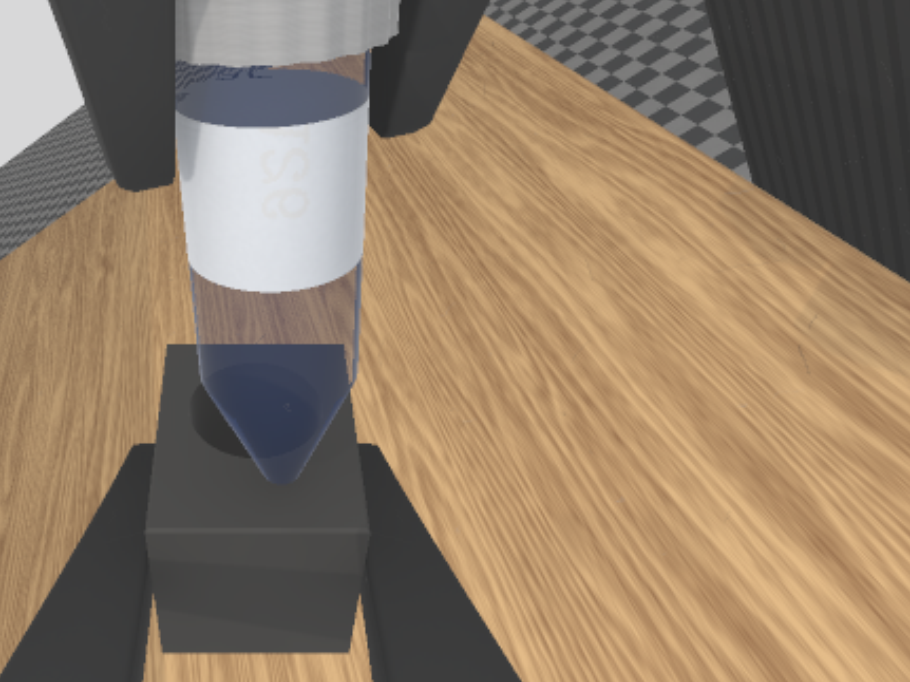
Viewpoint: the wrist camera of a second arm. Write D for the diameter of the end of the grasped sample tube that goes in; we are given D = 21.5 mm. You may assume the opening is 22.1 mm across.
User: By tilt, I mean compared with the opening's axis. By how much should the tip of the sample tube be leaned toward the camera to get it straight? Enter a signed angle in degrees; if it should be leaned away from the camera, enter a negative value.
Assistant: -7°
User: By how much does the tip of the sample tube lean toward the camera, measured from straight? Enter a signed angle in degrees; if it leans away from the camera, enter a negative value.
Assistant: 7°
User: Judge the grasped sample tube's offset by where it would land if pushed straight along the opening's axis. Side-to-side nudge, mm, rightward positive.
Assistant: -4.4 mm
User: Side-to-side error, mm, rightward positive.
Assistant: 4.4 mm
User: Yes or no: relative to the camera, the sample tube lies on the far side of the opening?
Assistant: No
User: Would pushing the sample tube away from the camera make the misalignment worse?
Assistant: No
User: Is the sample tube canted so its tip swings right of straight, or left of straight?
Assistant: Right
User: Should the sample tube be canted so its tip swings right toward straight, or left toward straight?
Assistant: Left
